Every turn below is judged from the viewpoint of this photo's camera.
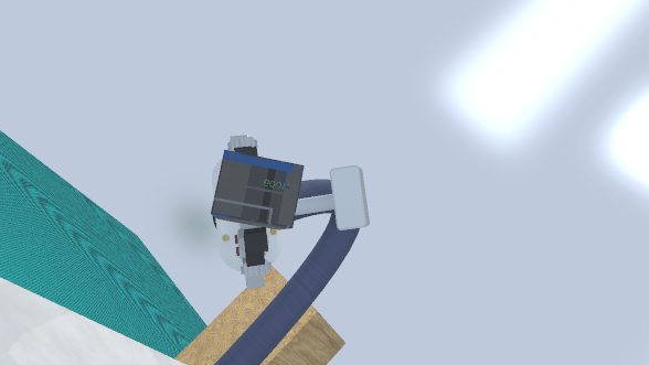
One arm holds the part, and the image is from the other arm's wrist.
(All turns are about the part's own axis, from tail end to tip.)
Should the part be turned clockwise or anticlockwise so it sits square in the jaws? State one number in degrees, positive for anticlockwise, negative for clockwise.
18
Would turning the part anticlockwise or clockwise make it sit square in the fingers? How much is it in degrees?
anticlockwise, 18°
